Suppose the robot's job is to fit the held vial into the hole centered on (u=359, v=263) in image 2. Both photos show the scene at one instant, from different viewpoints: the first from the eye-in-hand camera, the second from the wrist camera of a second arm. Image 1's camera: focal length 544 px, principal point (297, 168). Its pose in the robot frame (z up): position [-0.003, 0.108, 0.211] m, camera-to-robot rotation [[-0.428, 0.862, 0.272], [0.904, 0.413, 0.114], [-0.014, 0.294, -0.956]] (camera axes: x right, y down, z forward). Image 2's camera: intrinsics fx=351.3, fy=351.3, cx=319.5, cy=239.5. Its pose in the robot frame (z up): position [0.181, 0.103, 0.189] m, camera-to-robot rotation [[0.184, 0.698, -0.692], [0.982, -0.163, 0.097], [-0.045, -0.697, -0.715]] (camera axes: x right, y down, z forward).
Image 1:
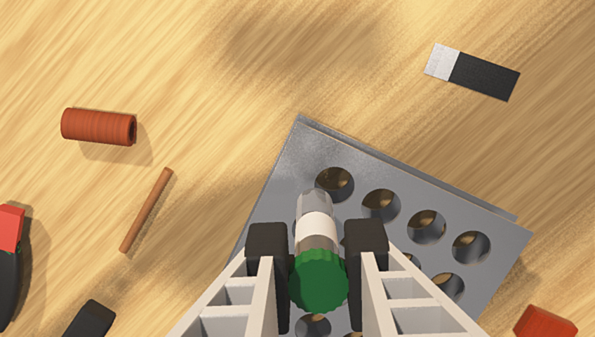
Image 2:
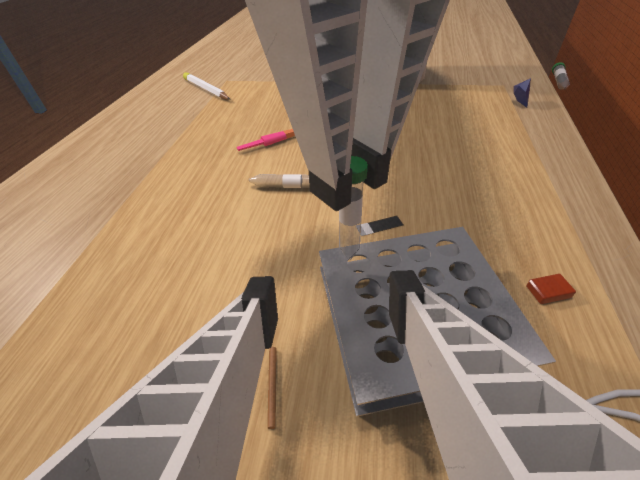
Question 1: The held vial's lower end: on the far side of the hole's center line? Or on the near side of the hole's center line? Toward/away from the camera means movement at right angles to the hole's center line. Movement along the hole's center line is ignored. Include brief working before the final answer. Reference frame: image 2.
Image 2: tip at (349, 258), hole at (359, 263)
Image 1: tip at (314, 193), hole at (334, 186)
Let g be the gap along the axis, d the offset away from image 2's camera, and s the offset to the right in image 2
s ≈ -5.8 mm
In image 2 it looks 2.5 mm out along the axis: 0.65 g + 0.76 d + 0.02 s = 2.5
In image 1 it looks 1.5 mm out along the axis: 0.33 g - 0.59 d + 0.73 s = 1.5
Solving: g = 9.3 mm, d = -4.5 mm
Final answer: Near side
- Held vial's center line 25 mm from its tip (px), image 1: (315, 222)
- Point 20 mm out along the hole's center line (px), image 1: (337, 206)
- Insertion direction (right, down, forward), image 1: [0.01, -0.29, 0.96]
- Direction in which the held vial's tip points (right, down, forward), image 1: [0.01, -0.29, 0.96]
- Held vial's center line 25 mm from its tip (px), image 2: (349, 226)
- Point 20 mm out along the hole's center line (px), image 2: (360, 239)
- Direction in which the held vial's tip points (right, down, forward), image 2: [0.04, 0.70, 0.72]
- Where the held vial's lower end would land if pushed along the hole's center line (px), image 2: (349, 268)
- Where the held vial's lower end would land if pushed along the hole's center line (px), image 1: (313, 184)

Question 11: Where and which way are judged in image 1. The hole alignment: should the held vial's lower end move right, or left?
Right

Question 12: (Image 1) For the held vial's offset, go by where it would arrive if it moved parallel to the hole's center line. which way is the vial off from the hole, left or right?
left
